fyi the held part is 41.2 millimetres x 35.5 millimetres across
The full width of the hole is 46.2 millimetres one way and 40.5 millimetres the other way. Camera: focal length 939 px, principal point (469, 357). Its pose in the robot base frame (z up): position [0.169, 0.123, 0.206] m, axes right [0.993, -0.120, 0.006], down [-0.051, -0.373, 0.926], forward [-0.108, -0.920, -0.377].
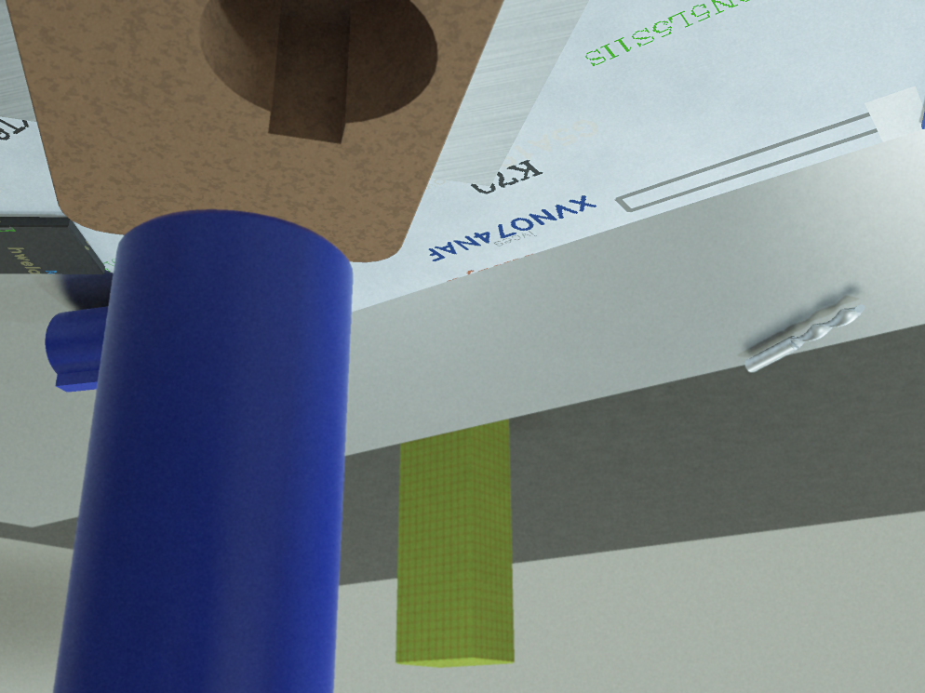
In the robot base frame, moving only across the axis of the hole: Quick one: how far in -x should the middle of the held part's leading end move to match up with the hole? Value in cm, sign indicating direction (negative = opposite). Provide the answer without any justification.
-1.04
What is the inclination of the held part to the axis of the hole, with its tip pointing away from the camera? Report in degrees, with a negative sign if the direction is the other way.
-2.0
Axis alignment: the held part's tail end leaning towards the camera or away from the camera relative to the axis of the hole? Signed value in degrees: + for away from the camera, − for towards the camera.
+2.0
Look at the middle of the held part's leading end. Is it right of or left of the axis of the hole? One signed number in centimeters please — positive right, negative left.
-1.03
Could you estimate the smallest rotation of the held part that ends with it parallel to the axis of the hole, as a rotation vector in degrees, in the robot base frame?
[-2, 1, 0]
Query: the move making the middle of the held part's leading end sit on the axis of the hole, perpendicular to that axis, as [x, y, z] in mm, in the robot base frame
[10.4, -1.5, 0.0]
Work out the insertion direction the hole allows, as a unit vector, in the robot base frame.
[0.00, 0.00, -1.00]
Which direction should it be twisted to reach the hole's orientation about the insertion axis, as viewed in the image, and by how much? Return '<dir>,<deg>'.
clockwise,15.1
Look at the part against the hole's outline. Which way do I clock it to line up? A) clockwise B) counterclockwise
A
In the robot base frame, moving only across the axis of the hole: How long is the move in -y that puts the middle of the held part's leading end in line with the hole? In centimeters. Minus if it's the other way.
+0.15
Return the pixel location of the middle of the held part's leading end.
(238, 261)
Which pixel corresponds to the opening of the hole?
(320, 52)
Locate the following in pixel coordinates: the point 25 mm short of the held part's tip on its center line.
(224, 416)
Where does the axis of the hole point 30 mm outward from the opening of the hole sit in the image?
(310, 203)
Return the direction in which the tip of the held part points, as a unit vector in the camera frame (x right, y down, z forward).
[0.00, -0.94, 0.35]
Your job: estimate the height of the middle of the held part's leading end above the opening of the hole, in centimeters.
4.07
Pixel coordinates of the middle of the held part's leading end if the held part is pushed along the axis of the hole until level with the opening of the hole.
(259, 51)
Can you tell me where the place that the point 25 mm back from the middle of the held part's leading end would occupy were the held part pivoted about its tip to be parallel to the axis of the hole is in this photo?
(223, 414)
